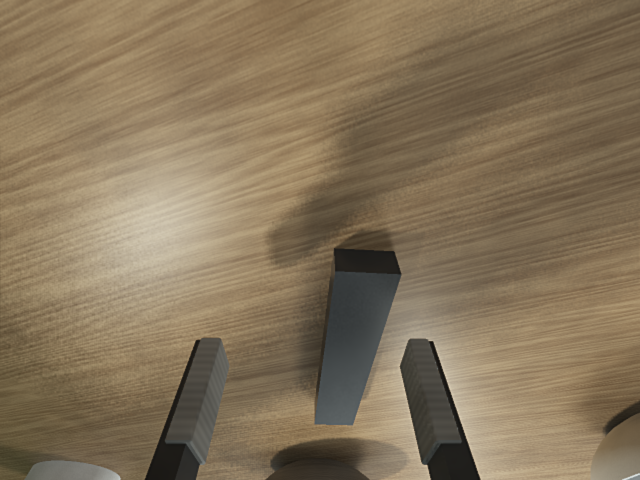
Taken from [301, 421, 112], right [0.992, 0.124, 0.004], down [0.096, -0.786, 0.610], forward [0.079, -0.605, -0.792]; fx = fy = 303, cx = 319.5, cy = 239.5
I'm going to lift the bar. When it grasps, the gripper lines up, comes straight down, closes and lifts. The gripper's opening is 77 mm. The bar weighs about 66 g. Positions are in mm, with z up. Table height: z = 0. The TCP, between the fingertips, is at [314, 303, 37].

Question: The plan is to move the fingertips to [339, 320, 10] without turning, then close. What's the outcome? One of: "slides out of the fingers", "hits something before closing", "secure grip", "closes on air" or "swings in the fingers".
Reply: secure grip
